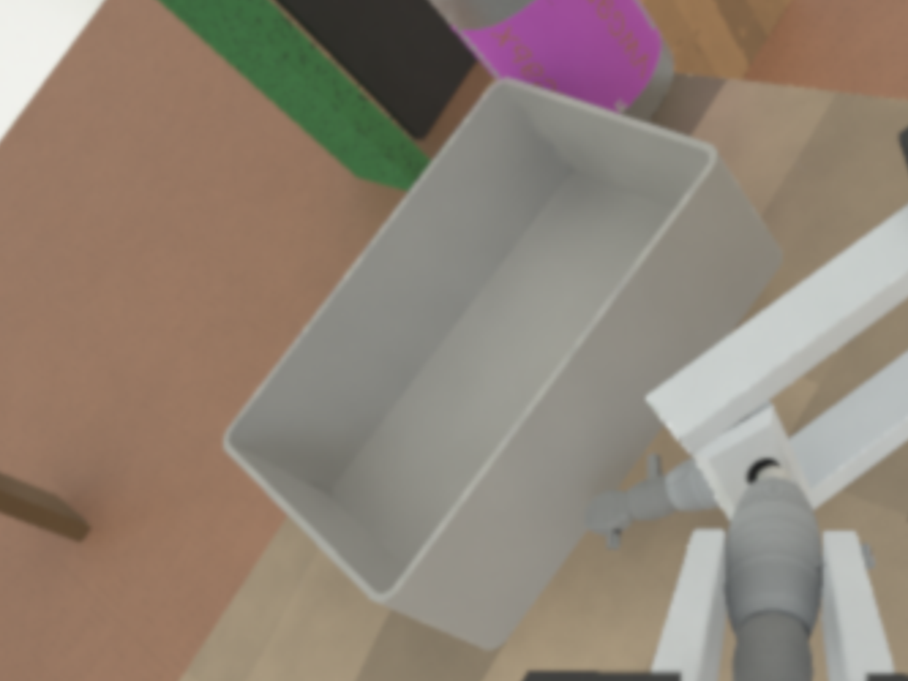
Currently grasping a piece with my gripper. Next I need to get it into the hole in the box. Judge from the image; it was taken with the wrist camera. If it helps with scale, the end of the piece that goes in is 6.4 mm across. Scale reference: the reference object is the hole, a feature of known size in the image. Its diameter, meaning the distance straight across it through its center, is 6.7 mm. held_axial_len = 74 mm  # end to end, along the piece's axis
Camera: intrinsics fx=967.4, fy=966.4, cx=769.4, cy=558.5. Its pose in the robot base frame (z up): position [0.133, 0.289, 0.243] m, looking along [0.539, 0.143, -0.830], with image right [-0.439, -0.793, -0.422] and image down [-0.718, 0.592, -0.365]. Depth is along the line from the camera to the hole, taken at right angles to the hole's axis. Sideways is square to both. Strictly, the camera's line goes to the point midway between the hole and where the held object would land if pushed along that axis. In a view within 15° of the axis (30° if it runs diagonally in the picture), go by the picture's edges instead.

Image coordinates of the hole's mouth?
x=763, y=473
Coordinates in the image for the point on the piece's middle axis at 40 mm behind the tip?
x=772, y=629
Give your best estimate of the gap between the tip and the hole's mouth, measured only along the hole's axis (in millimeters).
1.3 mm
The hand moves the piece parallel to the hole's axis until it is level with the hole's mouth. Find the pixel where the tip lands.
x=771, y=475
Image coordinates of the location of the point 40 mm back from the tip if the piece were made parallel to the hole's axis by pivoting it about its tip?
x=863, y=615
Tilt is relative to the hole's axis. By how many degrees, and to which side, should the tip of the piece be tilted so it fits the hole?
20° to the left
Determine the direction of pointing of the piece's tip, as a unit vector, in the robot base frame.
[0.88, -0.30, -0.37]
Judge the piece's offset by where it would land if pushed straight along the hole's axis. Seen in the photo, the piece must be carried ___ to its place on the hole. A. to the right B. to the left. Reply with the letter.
B
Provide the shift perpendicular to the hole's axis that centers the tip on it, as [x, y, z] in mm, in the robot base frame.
[0.3, 0.9, 1.7]
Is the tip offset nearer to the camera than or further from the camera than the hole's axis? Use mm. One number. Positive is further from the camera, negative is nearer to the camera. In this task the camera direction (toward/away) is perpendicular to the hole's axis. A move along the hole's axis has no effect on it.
1.6
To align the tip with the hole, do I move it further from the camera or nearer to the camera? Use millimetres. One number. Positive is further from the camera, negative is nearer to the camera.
-1.6
